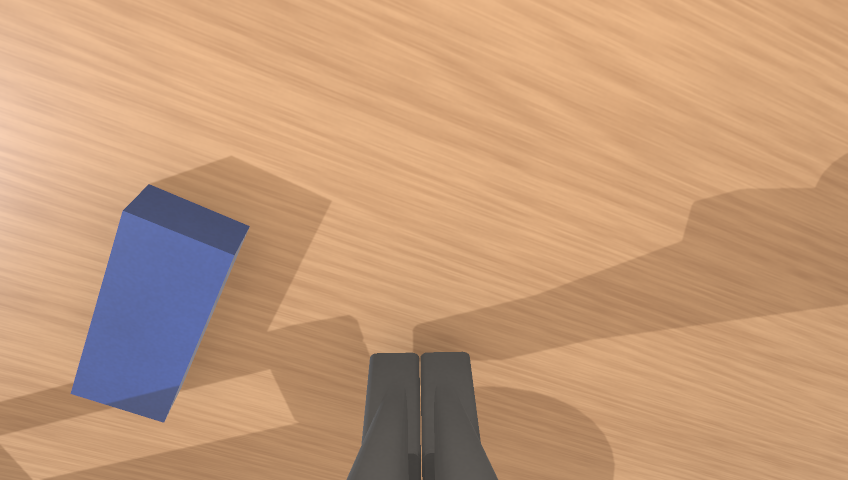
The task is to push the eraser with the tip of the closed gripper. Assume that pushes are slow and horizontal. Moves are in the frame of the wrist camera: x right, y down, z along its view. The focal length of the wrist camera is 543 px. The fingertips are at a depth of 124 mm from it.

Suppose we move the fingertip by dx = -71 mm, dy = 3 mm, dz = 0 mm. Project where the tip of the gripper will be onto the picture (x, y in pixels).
(109, 383)

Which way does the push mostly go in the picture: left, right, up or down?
left

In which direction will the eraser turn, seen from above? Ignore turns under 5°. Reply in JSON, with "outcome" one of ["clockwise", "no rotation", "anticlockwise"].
{"outcome": "clockwise"}
